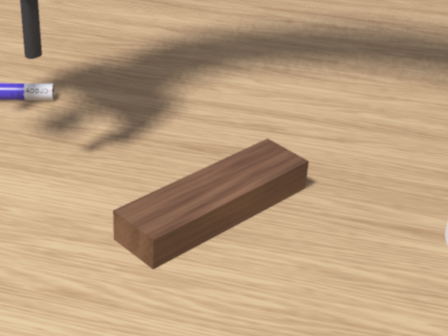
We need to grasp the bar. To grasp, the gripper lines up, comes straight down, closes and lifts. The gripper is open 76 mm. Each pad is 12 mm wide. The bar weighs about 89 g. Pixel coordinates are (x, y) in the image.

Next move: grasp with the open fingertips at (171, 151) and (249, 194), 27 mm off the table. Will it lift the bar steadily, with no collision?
No.
